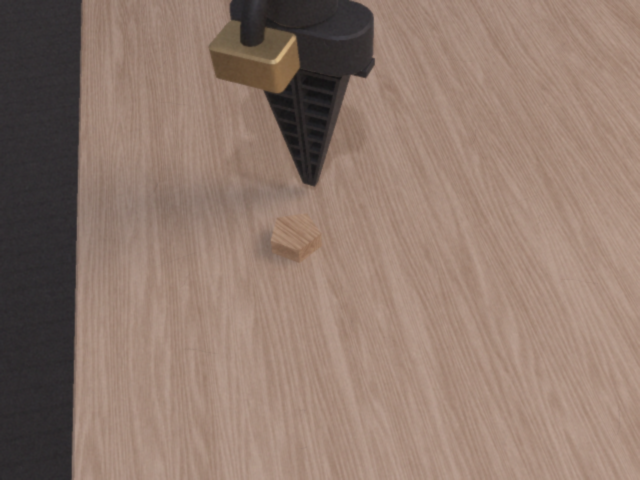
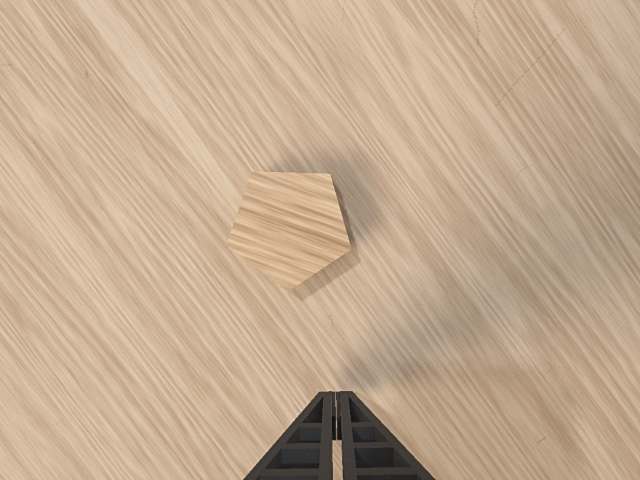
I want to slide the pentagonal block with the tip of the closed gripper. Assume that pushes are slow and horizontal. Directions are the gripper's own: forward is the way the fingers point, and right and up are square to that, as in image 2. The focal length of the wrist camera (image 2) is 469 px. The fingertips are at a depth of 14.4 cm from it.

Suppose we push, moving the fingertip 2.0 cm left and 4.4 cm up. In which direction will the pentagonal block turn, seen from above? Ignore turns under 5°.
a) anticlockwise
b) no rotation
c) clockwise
c

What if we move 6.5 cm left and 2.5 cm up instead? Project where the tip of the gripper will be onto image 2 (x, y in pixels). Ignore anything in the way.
(122, 326)

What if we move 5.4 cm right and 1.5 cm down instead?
(514, 446)
